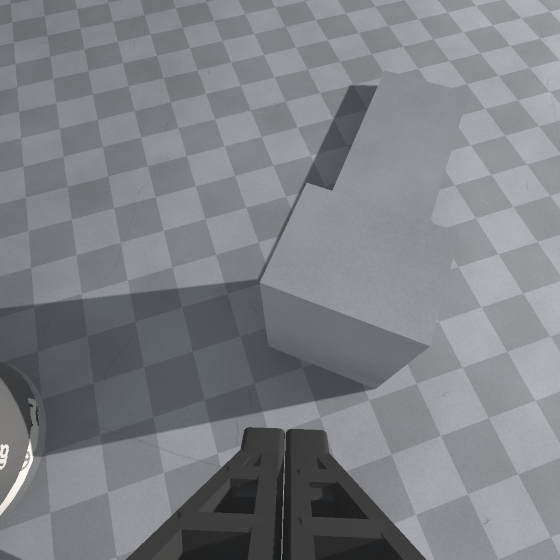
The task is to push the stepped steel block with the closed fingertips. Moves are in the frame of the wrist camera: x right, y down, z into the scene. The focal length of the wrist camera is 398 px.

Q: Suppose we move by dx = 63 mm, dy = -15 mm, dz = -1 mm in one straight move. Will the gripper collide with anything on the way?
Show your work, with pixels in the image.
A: Path of the gripper's tip: [284, 465] to [553, 400]
Height above the table: 49 mm to 55 mm
Nothing is in the way.
Answer: No

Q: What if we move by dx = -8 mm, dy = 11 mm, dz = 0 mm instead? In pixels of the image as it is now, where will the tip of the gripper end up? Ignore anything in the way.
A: [249, 511]

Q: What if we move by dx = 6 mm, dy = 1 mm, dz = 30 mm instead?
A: [302, 424]

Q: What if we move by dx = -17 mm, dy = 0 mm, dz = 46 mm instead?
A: [235, 404]

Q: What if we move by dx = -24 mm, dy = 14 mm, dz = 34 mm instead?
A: [209, 460]
